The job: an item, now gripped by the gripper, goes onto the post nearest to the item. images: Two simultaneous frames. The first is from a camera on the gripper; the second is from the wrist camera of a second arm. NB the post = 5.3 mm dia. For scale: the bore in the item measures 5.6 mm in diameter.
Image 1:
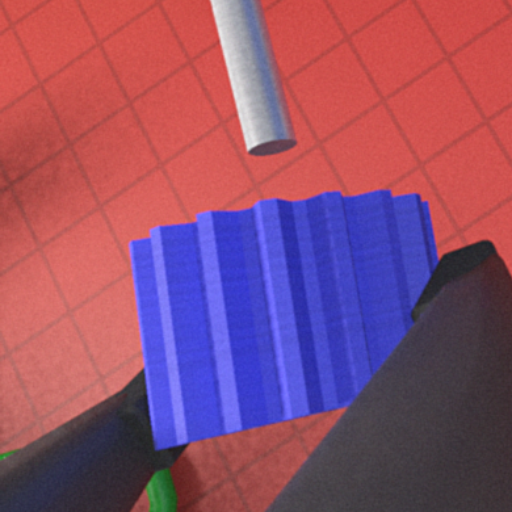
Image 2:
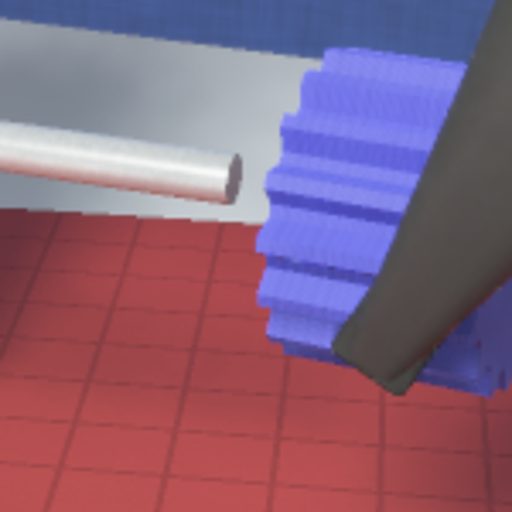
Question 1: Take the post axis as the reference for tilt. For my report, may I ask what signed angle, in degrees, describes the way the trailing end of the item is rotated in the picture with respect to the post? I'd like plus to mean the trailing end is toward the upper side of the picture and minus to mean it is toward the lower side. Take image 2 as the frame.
-2°
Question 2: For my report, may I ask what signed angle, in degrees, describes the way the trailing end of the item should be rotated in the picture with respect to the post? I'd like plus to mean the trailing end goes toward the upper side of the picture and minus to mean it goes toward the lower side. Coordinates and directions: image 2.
+2°
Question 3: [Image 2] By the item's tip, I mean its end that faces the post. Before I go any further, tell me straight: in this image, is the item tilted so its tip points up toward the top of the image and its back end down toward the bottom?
Yes
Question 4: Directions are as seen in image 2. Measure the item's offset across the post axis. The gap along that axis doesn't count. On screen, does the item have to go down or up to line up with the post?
Up
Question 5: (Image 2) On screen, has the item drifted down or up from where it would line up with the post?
Down
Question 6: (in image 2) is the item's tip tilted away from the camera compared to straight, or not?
yes
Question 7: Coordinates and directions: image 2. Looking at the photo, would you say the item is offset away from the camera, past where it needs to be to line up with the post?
No
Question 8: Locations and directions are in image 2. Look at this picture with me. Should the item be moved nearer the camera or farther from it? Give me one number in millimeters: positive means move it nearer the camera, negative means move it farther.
-0.7 mm
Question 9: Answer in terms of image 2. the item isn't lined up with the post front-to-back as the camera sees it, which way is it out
forward, toward the camera
